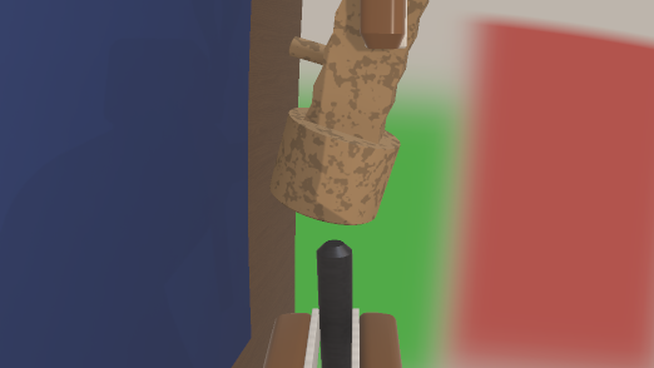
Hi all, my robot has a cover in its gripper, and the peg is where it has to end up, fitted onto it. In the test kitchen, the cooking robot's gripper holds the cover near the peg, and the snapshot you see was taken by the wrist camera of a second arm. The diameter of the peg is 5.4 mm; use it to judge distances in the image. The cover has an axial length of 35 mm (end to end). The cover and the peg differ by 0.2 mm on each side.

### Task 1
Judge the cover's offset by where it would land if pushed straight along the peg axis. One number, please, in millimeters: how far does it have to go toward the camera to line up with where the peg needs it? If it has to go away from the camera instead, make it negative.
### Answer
+3.8 mm

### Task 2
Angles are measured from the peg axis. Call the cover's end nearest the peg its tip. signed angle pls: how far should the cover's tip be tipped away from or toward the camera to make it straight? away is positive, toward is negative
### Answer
-4°

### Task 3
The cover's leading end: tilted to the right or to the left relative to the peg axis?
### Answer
Left

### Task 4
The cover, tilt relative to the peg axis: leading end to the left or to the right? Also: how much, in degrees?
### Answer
17° left

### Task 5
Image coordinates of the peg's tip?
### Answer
(334, 243)

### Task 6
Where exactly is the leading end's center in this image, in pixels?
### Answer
(323, 199)

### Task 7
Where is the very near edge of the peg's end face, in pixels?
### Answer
(334, 247)

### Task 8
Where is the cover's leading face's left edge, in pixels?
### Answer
(269, 186)

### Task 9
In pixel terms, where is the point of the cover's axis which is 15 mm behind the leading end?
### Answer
(351, 107)

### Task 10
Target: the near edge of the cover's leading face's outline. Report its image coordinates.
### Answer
(321, 222)

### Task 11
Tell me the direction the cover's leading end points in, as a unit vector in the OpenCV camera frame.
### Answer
[-0.30, 0.84, 0.45]

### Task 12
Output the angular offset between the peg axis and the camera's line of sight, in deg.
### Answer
68

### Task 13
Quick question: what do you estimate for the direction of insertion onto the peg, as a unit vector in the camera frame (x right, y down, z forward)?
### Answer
[-0.01, 0.90, 0.43]

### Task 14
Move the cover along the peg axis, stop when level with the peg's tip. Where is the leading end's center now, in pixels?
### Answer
(324, 234)

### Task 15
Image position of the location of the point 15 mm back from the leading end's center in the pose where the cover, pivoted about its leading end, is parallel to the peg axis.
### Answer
(321, 102)

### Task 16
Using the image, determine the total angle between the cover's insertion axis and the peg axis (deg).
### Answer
17
